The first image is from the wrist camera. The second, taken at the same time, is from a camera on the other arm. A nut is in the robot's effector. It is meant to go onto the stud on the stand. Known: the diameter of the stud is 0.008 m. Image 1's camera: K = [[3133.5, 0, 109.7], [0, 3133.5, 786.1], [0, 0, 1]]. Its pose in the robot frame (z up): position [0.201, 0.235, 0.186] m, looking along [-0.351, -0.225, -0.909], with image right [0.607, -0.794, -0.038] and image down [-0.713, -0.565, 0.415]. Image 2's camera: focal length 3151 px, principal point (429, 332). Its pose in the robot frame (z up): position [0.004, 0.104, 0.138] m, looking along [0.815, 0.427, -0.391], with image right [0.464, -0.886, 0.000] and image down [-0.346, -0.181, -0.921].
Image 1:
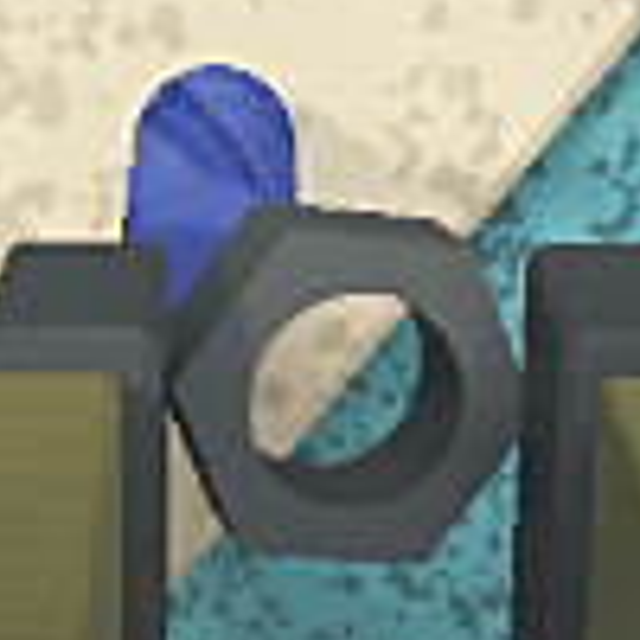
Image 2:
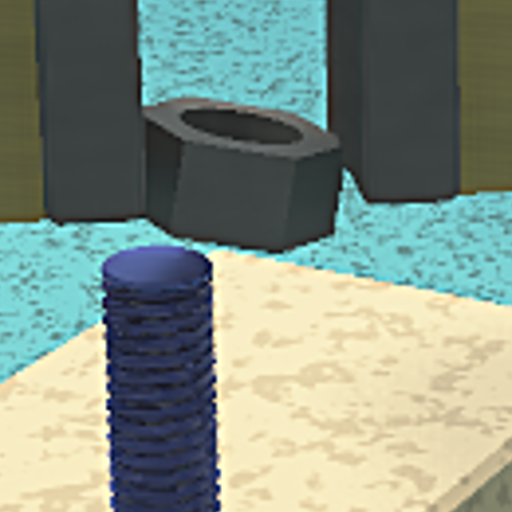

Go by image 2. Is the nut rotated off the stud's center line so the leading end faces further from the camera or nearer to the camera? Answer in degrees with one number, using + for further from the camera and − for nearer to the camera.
-5

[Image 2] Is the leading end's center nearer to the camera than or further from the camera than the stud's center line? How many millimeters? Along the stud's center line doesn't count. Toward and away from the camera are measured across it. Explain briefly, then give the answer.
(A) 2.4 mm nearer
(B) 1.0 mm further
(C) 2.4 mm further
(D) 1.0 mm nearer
Image 2: leading end at (225, 221), stud at (156, 263)
Image 1: leading end at (319, 363), stud at (210, 272)
Let g be the gap along the axis, d the offset away from image 2's camera, and s the offset to the right in image 2
s ≈ 4.8 mm
In image 2 it looks 2.7 mm out along the axis: 0.93 g + 0.37 d = 2.7
In image 1 it looks 3.6 mm out along the axis: 0.26 g - 0.96 d + 0.07 s = 3.6
Solving: g = 3.8 mm, d = -2.4 mm
=> A

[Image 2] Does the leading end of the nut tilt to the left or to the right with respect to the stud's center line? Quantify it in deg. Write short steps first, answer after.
Leading end at (225, 221)
10 mm back along its center line: (249, 80)
If it were straight, that would be at (221, 82)
The difference has a component of 28.1 px to the right
At about 15.03 px/mm, that's 28.1 / 15.03 = 1.9 mm
Its back end leans asin(1.9 / 10) = 11° that way, so its leading end points to the left
=> 11° left

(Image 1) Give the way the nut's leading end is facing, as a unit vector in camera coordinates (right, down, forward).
[-0.16, -0.35, 0.92]

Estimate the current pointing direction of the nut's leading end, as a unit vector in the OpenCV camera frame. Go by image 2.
[-0.18, 0.94, 0.29]

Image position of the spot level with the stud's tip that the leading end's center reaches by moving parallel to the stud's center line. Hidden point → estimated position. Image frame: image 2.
(226, 274)

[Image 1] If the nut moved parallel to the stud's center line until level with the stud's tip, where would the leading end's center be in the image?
(317, 336)
